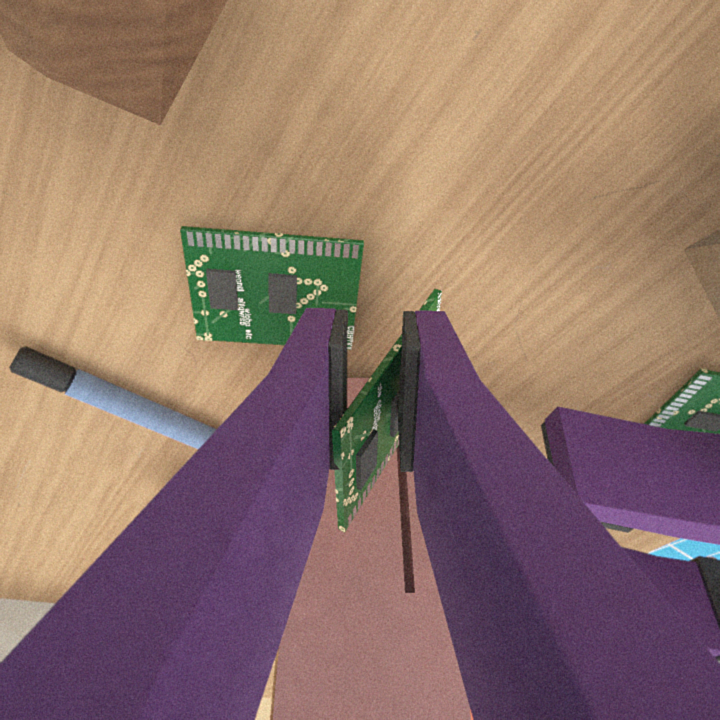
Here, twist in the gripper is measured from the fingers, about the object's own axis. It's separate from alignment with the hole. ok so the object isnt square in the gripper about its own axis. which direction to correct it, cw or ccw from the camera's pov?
ccw

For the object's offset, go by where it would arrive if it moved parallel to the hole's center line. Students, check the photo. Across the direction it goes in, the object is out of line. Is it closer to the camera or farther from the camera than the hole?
Farther

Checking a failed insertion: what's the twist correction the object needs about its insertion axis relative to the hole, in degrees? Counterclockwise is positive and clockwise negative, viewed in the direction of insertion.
29°

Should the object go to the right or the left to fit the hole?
It should go to the right.

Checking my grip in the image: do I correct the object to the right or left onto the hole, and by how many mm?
Right, 5.0 mm
